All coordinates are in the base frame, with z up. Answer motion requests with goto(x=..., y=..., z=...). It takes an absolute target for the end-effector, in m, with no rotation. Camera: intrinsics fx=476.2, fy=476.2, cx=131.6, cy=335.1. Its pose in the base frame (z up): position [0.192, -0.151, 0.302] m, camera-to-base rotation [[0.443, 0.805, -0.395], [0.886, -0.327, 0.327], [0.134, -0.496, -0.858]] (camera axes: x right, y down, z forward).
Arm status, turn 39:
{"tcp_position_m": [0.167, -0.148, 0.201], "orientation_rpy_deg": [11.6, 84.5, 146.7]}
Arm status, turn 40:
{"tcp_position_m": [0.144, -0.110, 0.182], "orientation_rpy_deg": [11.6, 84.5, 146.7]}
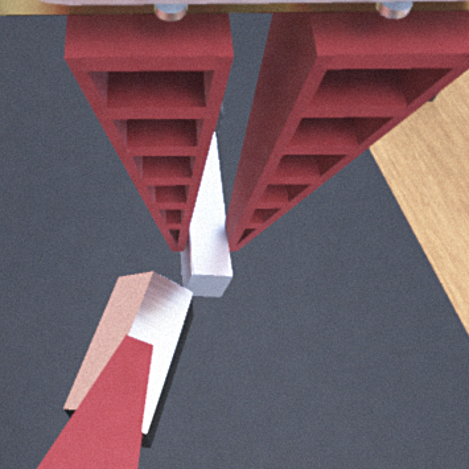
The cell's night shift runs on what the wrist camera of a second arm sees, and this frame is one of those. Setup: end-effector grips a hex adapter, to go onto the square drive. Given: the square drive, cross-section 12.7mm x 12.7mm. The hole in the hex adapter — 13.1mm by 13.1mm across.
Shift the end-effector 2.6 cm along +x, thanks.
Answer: goto(x=0.170, y=-0.110, z=0.182)

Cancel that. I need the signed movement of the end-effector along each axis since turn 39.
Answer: [-0.023, 0.038, -0.019]

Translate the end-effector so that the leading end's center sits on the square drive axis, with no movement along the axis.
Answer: goto(x=0.151, y=-0.096, z=0.183)
